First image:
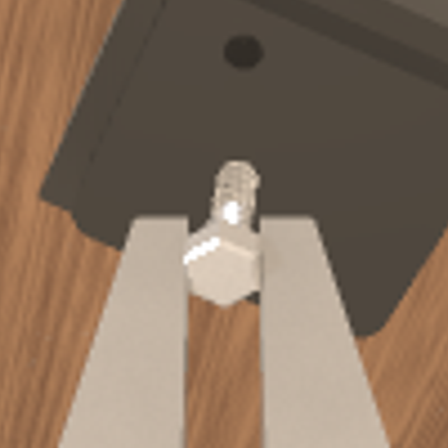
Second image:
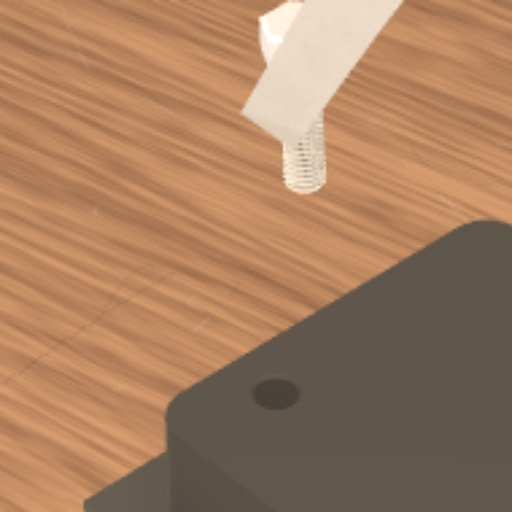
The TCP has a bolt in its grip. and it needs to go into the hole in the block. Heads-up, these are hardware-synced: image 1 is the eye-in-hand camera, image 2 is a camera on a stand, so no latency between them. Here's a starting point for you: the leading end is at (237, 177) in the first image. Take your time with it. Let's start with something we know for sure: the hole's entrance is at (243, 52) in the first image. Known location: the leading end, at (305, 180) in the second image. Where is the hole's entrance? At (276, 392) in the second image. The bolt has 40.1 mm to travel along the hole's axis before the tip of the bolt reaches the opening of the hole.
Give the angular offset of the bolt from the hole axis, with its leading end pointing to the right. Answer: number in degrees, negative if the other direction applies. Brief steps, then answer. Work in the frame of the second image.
Leading end at (305, 180)
10 mm back along its center line: (302, 123)
If it were straight, that would be at (304, 121)
The difference has a component of 2.5 px to the left
At about 7.32 px/mm, that's 2.5 / 7.32 = 0.3 mm
Its rear end leans asin(0.3 / 10) = 2° that way, so its leading end points to the right
Answer: 2
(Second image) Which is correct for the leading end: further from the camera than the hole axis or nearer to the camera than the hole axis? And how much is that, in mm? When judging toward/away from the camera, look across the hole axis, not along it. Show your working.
The second image: leading end at (305, 180), hole at (276, 392)
The first image: leading end at (237, 177), hole at (243, 52)
Let g be the gap along the axis, d the offset away from the second image's camera, and s the offset to the right in the second image
s ≈ 4.4 mm
In the second image it looks 28.9 mm out along the axis: 0.75 g + 0.66 d = 28.9
In the first image it looks 0.0 mm across the axis (right is positive): 0.91 d + 0.42 s = 0.0
Solving: g = 40.3 mm, d = -2.0 mm
Answer: Nearer, 2.0 mm
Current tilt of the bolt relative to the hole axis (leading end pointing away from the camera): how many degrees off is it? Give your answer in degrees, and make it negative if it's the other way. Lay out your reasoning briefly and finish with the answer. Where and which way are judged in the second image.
Leading end at (305, 180)
10 mm back along its center line: (302, 123)
If it were straight, that would be at (304, 121)
The difference has a component of 2.0 px nearer to the camera
At about 4.33 px/mm, that's 2.0 / 4.33 = 0.5 mm
Its rear end leans asin(0.5 / 10) = 3° that way, so its leading end points further from the camera
Answer: 3
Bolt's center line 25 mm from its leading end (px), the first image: (223, 265)
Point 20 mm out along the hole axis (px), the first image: (241, 95)
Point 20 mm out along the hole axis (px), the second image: (274, 284)
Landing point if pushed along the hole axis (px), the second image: (306, 401)
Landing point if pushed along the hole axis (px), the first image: (242, 76)
